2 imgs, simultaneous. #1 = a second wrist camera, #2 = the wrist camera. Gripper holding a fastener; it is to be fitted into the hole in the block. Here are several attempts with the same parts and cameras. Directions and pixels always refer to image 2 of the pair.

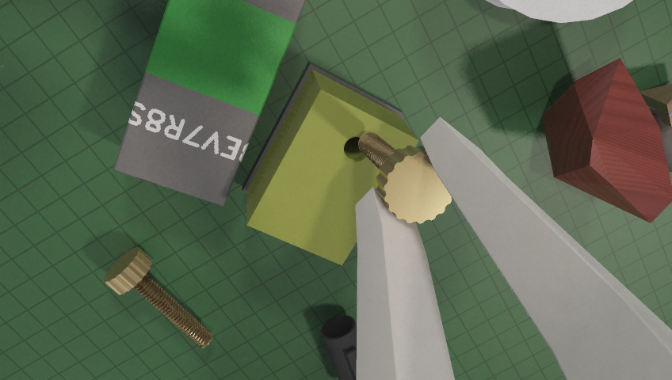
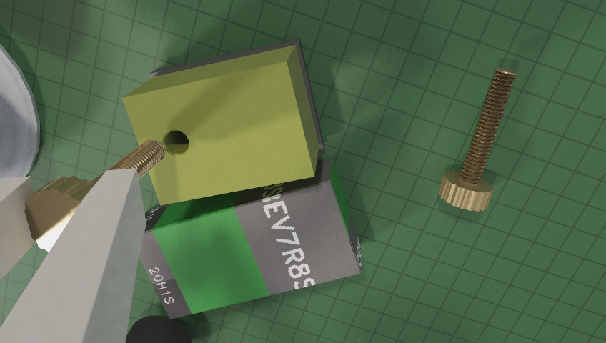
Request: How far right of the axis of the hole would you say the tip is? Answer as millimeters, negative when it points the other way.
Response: -5
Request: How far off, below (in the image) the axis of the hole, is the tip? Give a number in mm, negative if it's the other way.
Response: 0
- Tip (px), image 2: [154, 150]

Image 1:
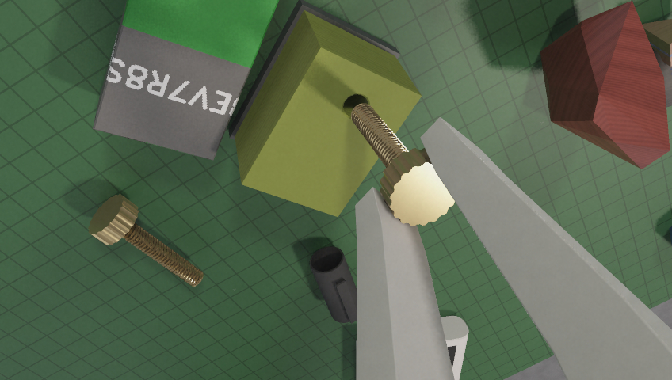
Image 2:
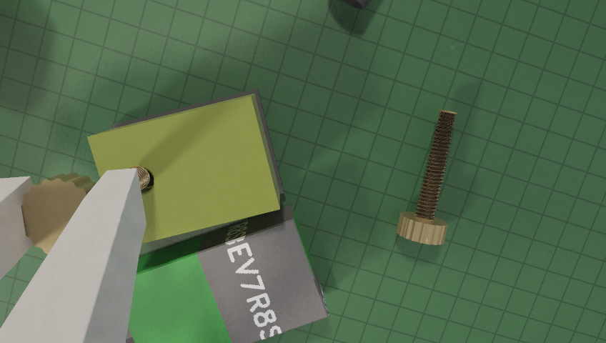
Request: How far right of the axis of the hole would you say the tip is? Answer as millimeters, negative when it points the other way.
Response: 0
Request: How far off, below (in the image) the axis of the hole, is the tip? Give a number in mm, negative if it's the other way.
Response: -2
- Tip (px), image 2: [138, 177]

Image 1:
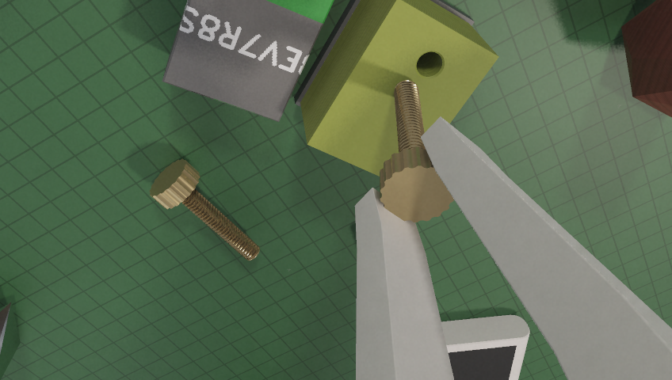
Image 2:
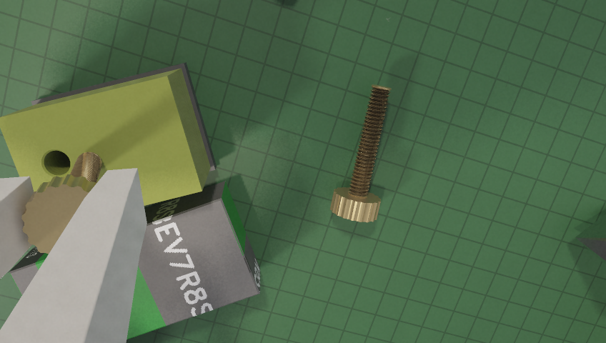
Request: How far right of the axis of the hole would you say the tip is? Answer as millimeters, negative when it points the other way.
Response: 11
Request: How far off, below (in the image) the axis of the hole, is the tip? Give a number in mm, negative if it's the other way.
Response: 0
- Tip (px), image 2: [89, 163]

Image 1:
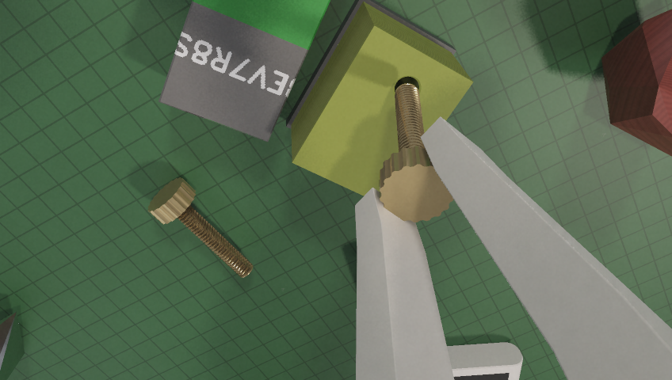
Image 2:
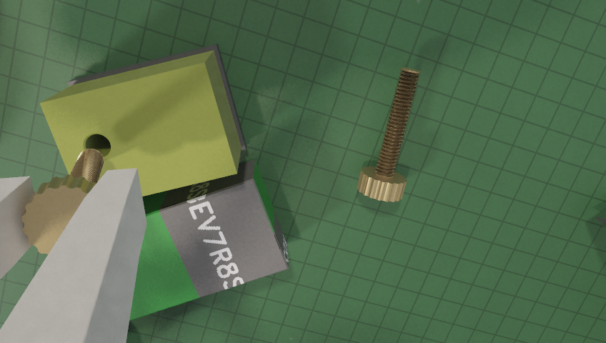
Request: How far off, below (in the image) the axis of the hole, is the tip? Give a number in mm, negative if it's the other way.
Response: 2
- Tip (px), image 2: [91, 159]
